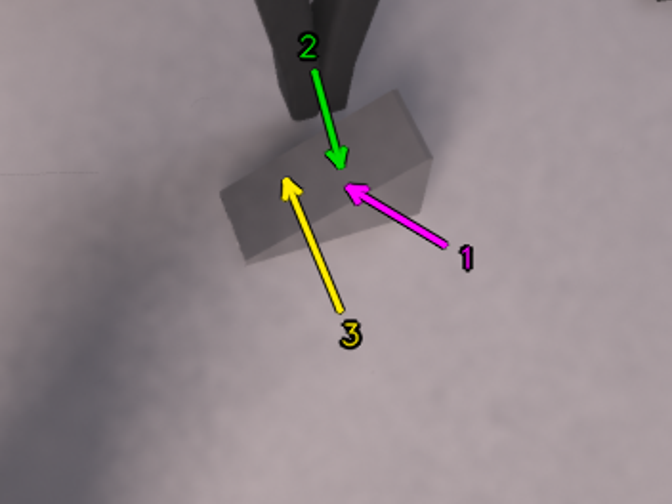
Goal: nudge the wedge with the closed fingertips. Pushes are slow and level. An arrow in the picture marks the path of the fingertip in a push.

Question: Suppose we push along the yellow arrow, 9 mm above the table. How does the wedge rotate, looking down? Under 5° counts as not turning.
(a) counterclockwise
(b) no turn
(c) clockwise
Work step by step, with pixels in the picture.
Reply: The push goes from (340, 310) to (286, 181).
In the picture, it goes mostly up.
The center of mass is at (344, 179).
The push's line passes left of the center of mass.
Pushing up, left of the center of mass, turns it clockwise.
Answer: c
